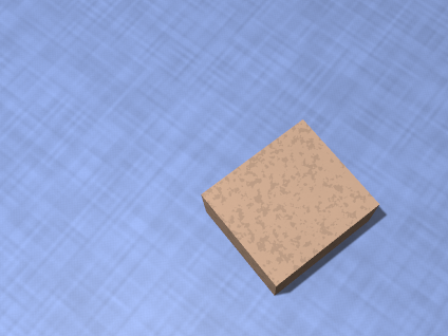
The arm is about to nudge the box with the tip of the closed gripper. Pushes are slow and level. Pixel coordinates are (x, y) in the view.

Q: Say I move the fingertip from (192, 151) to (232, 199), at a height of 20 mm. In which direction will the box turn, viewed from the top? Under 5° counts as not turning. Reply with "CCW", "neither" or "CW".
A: CCW
